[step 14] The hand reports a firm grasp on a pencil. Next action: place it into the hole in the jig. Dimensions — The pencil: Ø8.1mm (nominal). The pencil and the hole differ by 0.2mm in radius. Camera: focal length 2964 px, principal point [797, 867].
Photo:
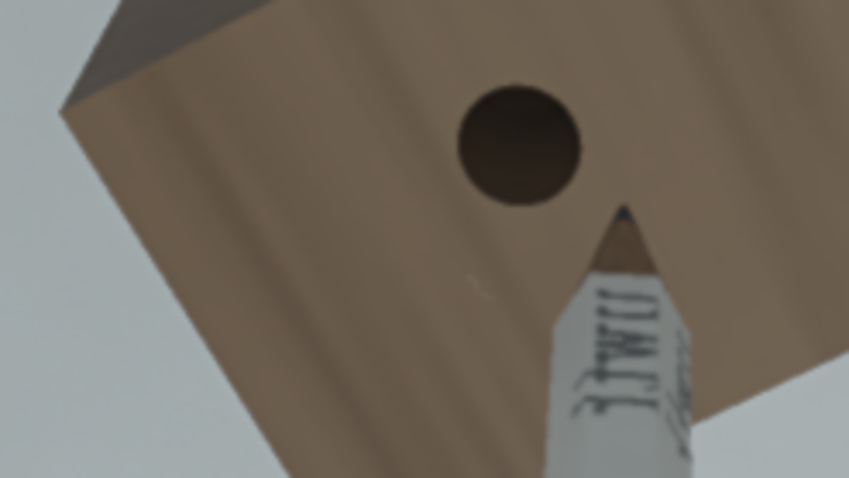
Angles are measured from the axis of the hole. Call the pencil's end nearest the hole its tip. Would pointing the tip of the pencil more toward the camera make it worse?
Yes

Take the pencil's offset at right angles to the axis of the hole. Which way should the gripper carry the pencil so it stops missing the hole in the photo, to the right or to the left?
It should carry it to the left.
